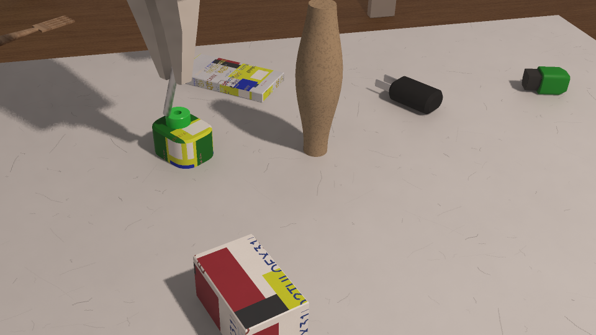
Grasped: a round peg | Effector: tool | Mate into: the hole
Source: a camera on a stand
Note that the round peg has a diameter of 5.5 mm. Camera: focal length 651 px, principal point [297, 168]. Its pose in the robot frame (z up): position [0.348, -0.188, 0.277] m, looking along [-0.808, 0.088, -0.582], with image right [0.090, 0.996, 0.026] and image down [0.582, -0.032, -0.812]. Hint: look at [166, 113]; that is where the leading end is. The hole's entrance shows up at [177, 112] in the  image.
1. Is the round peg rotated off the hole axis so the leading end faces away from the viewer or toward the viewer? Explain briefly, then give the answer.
If it were straight, the round peg would be seen about 60° from end-on
It's seen about 44° from end-on
Its tail end leans 60 - 44 = 16° toward the viewer, so its leading end points away from the viewer
=> Away
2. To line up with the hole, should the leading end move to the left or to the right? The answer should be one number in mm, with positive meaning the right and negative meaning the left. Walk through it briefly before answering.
Leading end at [166, 113], hole at [177, 112]
Gap along the axis ≈ 2.1 mm
Pushed straight in, it lands at [166, 116]
Its miss has a component of 10.9 px to the left
Scale that way ≈ 1.4 px/mm
Offset = 10.9 / 1.4 = 7.8 mm
=> +7.8
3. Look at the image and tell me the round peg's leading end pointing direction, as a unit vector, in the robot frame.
[-0.26, -0.23, -0.94]
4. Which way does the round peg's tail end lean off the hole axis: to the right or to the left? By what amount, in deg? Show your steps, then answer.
Leading end at [166, 113]
30 mm back along its center line: [172, 84]
If it were straight, that would be at [162, 76]
The difference has a component of 8.9 px to the right
At about 1.48 px/mm, that's 8.9 / 1.48 = 6.0 mm
Its tail end leans asin(6.0 / 30) = 12° that way, so its leading end points to the left
=> Right, 12 degrees
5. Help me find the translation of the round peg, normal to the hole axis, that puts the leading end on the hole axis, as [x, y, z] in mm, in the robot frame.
[-5.1, 7.2, 0.0]
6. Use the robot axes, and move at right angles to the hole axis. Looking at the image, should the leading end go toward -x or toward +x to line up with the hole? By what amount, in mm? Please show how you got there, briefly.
Move to the right ≈ 7.8 mm, along [-0.12, 0.99, 0.00]
Move away from the viewer ≈ 4.2 mm, along [-0.99, -0.12, 0.00]
x: 7.8 × -0.12 + 4.2 × -0.99 = -5.1 mm
=> -x, 5.1 mm
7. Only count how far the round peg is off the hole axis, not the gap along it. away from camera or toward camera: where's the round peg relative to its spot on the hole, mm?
toward camera, 4.2 mm
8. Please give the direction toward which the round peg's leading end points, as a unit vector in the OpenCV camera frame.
[-0.28, 0.61, 0.74]
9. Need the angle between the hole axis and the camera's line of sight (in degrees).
60 degrees
